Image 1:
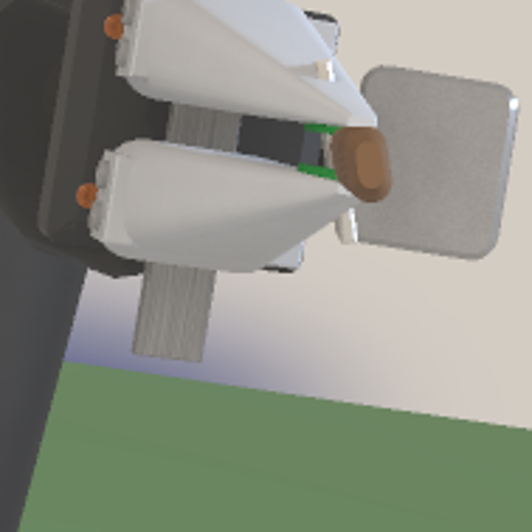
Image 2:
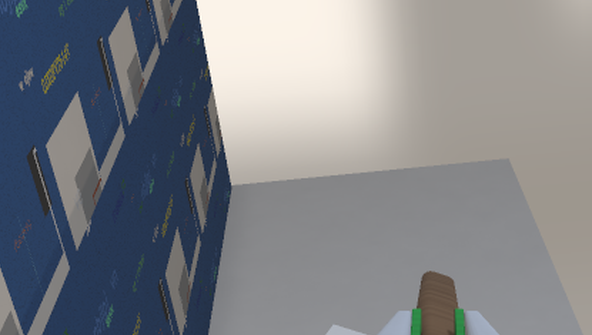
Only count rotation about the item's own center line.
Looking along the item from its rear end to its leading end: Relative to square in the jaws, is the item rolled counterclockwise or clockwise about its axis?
Clockwise
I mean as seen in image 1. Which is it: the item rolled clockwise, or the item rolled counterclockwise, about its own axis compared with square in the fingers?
Counterclockwise
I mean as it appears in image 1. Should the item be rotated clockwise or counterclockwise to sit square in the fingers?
Clockwise
